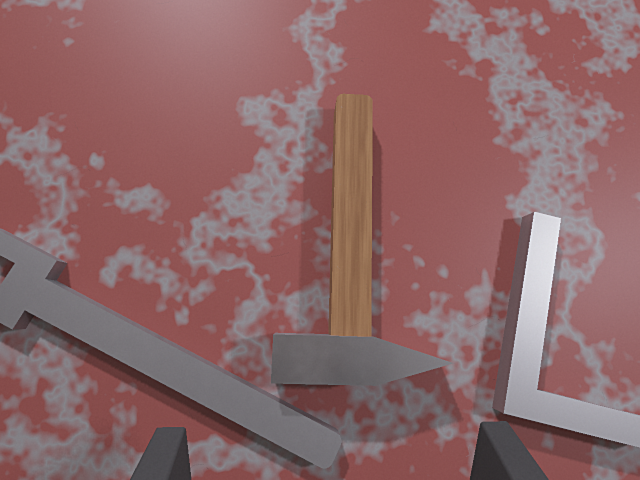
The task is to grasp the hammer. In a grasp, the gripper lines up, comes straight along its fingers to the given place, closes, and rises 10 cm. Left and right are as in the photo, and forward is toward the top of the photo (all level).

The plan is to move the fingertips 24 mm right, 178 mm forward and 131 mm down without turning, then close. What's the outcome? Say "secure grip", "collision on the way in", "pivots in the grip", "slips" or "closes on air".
pivots in the grip

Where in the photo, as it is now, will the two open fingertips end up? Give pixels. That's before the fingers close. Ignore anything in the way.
(293, 101) and (411, 104)

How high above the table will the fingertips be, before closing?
15 mm

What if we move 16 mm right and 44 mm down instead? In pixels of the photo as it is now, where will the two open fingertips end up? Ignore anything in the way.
(261, 418) and (466, 415)

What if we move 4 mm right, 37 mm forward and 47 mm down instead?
(235, 318) and (430, 317)

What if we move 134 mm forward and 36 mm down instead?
(230, 82) and (417, 86)

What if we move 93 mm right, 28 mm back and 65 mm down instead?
(448, 473) and (627, 469)

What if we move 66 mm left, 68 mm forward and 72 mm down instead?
(92, 250) and (263, 250)

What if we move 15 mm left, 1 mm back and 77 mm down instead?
(199, 405) and (373, 402)
